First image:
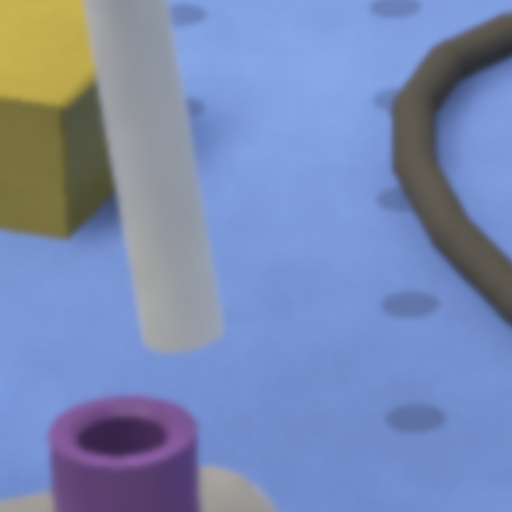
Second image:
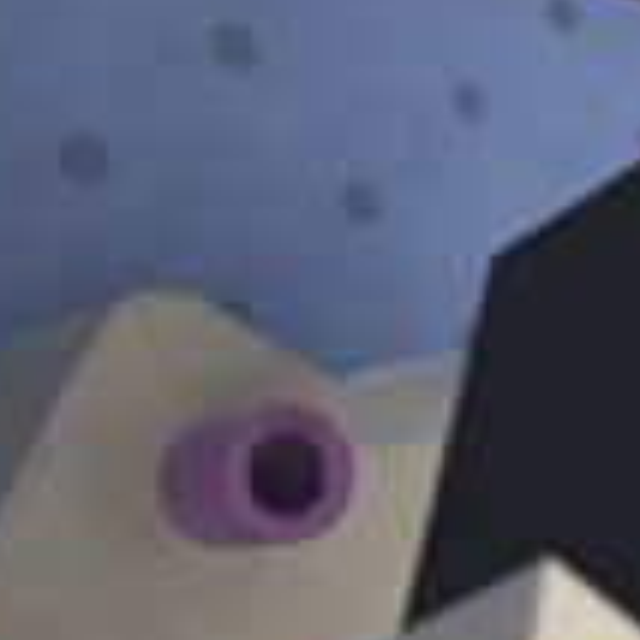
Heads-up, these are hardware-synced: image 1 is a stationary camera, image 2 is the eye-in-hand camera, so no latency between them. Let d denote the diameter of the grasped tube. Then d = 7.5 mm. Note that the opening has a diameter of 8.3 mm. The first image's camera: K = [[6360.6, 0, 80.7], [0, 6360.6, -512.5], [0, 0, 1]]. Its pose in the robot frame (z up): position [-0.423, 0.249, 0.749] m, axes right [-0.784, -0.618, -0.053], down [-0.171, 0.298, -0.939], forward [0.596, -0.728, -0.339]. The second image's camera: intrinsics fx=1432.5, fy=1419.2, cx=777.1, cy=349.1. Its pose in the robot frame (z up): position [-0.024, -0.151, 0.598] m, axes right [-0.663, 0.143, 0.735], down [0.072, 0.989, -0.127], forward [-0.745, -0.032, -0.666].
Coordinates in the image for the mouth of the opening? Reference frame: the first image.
(122, 430)
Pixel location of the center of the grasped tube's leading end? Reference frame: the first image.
(183, 334)
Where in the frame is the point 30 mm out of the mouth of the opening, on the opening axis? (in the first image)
(105, 133)
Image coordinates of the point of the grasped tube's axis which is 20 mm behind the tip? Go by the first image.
(148, 132)
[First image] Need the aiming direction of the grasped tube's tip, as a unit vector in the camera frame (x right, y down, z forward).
[0.16, 0.95, 0.28]
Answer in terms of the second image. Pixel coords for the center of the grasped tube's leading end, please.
(369, 410)
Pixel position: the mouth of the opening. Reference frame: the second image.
(292, 473)
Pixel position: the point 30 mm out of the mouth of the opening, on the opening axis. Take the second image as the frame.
(478, 448)
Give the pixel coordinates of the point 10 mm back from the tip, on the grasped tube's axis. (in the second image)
(419, 402)
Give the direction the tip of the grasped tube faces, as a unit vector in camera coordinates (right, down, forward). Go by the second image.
[-0.65, 0.10, 0.75]
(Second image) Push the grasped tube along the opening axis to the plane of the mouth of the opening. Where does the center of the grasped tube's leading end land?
(321, 418)
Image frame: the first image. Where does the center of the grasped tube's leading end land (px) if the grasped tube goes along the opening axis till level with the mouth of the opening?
(188, 419)
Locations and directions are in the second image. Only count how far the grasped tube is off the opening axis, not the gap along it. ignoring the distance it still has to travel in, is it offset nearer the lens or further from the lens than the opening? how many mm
further from the lens, 3.9 mm
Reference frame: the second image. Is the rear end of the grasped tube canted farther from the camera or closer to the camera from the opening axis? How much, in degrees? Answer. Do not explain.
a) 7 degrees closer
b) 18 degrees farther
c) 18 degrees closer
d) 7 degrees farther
a
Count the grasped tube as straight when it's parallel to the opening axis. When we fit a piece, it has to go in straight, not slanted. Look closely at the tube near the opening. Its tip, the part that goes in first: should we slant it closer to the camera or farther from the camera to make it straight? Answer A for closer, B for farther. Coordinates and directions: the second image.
A
